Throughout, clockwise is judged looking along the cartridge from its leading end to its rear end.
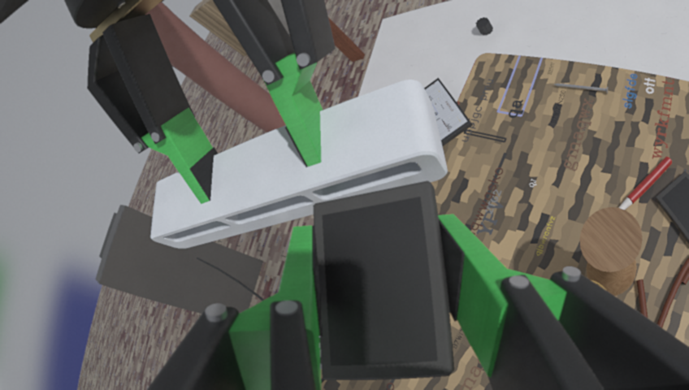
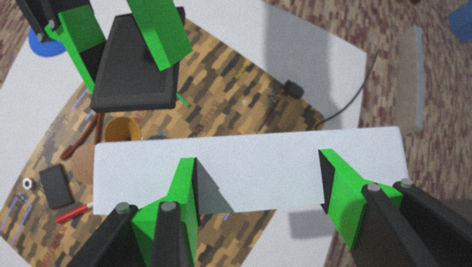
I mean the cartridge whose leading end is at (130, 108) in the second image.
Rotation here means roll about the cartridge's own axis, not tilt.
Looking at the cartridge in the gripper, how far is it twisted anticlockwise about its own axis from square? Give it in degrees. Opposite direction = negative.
-25
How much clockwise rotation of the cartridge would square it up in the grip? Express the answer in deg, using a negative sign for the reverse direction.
-25
